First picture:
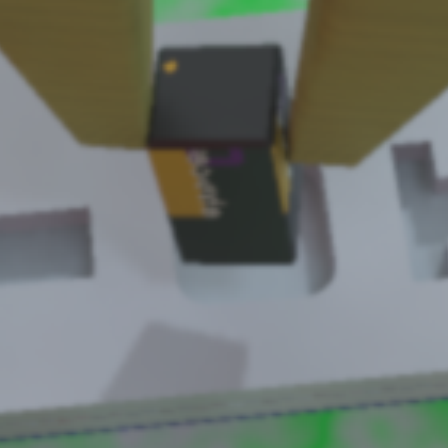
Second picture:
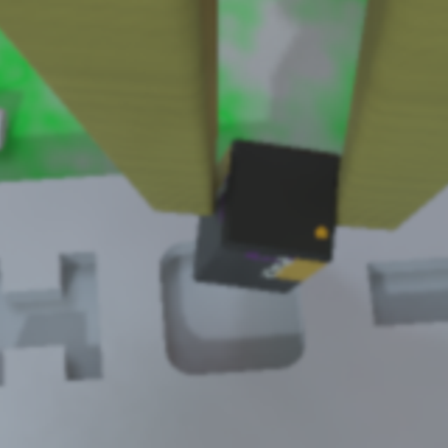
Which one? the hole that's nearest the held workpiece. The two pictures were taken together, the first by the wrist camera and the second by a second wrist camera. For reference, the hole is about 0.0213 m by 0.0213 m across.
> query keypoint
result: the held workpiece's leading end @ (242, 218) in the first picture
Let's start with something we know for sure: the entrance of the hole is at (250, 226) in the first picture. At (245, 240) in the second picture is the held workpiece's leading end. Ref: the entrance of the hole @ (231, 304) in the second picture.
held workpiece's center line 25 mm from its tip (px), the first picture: (215, 98)
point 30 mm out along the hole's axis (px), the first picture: (254, 122)
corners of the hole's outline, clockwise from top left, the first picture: (164, 162), (319, 147), (340, 292), (178, 308)
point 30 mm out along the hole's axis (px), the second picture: (241, 236)
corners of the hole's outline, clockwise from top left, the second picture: (157, 243), (294, 234), (308, 366), (167, 377)
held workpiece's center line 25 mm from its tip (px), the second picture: (281, 201)
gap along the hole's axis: 14.3 mm
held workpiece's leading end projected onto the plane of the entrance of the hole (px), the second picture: (240, 272)
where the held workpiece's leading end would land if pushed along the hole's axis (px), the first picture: (242, 262)
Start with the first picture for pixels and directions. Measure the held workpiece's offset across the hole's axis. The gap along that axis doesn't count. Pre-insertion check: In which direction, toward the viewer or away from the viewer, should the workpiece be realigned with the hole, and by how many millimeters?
Away from the viewer, 5.2 mm
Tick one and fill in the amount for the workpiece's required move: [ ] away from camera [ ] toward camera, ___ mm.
Away from camera, 5.2 mm
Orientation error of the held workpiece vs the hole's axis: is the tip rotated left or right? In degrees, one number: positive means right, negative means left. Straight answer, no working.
8
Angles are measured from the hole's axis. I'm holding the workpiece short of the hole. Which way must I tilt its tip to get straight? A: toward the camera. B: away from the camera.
B
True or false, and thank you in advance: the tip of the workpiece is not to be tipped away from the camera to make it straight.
False
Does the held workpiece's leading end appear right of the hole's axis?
no
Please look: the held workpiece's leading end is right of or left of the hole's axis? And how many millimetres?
left, 1.0 mm
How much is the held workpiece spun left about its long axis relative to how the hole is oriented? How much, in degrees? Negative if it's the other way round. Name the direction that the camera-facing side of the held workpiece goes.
10
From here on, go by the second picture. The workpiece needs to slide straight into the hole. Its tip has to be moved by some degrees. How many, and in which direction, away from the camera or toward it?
7 degrees, toward the camera.
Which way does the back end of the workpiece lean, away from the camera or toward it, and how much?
Toward the camera, 7 degrees.
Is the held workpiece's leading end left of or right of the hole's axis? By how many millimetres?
right, 0.5 mm
